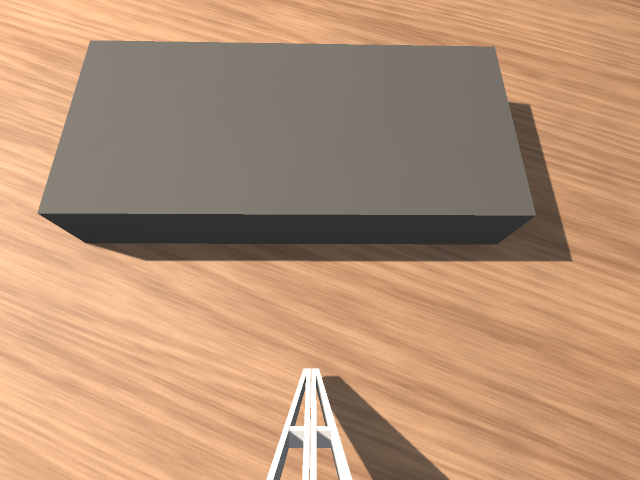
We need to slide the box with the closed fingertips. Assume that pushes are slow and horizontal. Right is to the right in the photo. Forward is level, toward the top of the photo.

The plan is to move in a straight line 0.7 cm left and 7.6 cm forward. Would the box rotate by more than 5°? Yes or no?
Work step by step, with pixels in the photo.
The push goes from (311, 374) to (296, 189).
In the photo, it goes mostly up.
The center of mass is at (294, 142). Projected to the push's height, it's at (295, 154).
The push's line passes through the center of mass.
Pushing up, through the center of mass, slides it with almost no turn.
Answer: No
